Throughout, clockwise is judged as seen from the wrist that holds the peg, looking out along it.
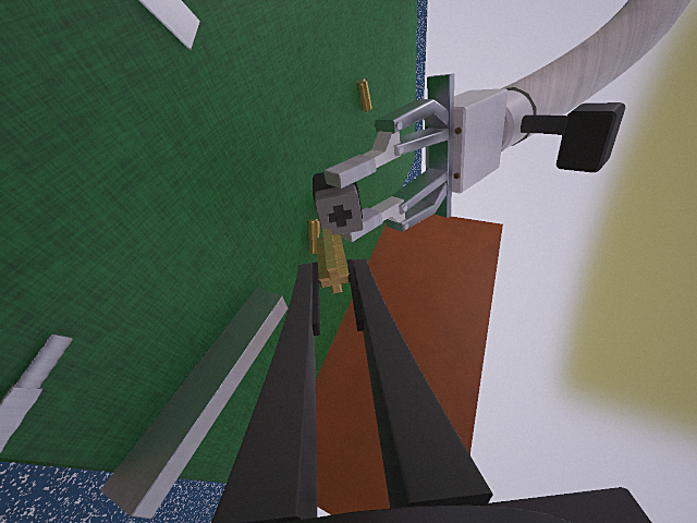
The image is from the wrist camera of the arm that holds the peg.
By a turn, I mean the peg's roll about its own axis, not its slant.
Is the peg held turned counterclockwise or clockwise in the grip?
Counterclockwise
